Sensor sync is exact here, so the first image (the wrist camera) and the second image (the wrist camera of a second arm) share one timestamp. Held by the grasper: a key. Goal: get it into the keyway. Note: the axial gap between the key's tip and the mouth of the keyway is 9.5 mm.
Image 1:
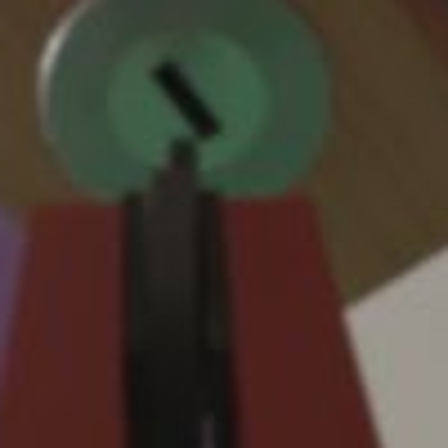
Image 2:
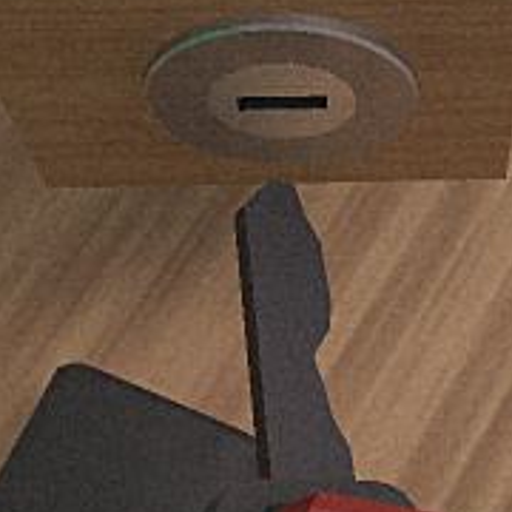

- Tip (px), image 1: x=185, y=152
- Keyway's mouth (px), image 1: x=187, y=100
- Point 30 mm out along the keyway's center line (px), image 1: x=193, y=258
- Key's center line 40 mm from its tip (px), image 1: x=177, y=338
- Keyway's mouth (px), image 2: x=282, y=102
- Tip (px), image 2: x=276, y=186
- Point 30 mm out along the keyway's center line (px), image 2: x=276, y=394
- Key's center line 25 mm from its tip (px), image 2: x=304, y=442
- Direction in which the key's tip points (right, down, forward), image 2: [-0.13, -0.92, 0.37]
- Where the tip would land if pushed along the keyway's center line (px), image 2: x=278, y=99
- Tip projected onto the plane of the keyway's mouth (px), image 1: x=183, y=106

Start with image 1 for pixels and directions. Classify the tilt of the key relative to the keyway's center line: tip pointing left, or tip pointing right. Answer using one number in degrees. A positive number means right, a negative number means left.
1

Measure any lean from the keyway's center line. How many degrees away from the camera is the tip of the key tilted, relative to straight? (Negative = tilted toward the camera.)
7°

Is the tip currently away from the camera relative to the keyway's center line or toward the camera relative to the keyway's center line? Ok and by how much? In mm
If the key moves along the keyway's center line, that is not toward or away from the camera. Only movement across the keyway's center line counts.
Away, 1 mm

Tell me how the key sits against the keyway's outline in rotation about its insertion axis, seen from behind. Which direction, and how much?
Clockwise, 33 degrees

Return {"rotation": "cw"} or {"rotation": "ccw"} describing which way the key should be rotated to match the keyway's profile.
{"rotation": "ccw"}
